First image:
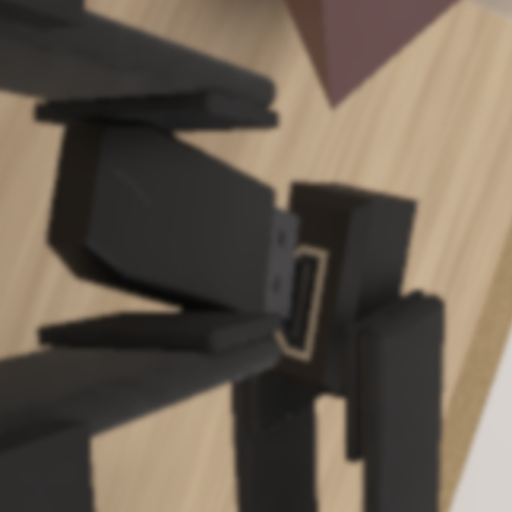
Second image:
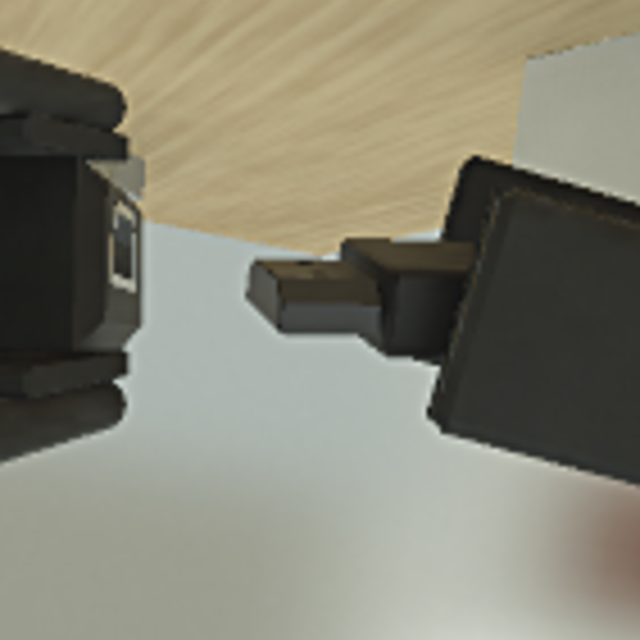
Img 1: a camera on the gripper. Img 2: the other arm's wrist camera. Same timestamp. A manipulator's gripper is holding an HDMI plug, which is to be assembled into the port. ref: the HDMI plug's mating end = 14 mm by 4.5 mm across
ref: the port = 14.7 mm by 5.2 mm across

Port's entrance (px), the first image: [298, 301]
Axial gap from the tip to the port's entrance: 12 mm
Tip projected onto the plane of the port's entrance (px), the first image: [324, 263]
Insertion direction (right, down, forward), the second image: [-1.00, -0.01, -0.04]
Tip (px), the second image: [262, 292]
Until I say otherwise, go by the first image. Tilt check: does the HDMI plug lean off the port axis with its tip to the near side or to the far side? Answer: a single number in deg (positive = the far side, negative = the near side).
5
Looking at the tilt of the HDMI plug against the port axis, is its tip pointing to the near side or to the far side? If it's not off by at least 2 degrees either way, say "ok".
Far side
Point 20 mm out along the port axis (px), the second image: [361, 250]
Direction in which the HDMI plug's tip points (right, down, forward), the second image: [-0.96, -0.03, -0.28]
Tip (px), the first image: [280, 267]
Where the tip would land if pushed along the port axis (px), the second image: [132, 290]
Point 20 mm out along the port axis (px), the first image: [216, 312]
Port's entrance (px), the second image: [124, 247]
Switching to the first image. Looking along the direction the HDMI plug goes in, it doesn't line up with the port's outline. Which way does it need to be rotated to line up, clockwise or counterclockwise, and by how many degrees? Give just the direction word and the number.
clockwise 13
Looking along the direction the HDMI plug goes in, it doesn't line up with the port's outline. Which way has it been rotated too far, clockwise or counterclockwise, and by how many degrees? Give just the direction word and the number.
counterclockwise 13
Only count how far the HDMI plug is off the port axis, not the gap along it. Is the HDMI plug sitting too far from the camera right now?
No
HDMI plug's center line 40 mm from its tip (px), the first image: [93, 192]
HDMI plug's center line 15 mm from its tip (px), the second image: [424, 296]
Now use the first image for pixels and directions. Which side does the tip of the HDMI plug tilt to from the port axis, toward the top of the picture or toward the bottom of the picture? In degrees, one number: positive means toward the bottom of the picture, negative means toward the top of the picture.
14
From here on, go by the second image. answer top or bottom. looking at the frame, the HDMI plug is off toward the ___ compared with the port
bottom
